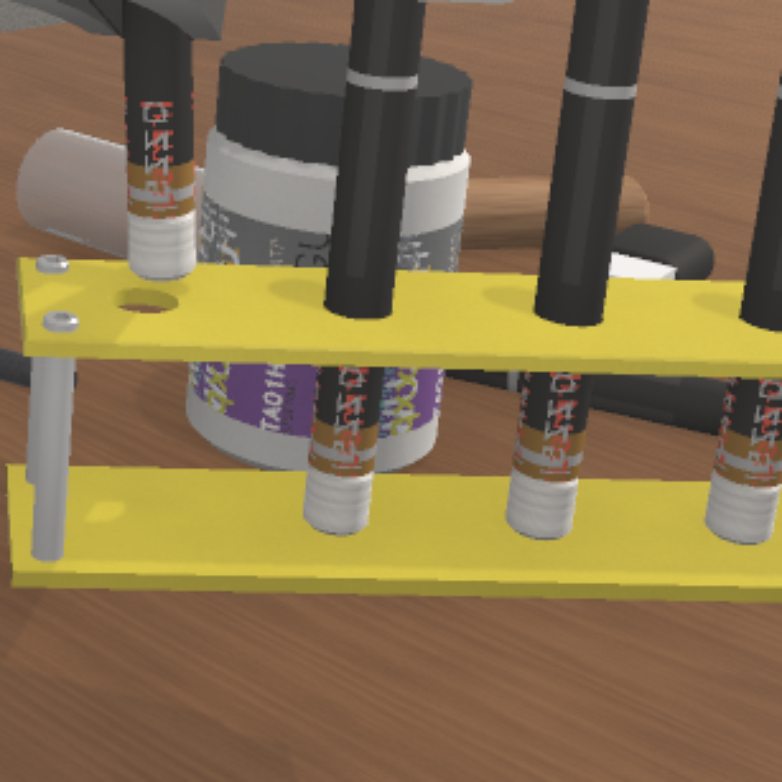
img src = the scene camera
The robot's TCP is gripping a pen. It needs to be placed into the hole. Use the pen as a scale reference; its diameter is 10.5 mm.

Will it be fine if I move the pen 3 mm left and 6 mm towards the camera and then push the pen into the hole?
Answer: No. Tilt the pen's tail end 5° right and 2° away from the camera, pivoting on its leading end. Then make that move, and slide it straight in.

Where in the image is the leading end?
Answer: (162, 271)

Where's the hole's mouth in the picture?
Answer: (143, 300)

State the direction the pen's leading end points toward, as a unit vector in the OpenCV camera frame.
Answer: [0.04, 0.95, 0.30]

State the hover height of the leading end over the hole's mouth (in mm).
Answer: 3 mm

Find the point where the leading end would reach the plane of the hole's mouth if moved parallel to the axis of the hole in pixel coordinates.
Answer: (161, 287)

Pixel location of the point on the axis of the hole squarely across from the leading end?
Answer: (145, 283)
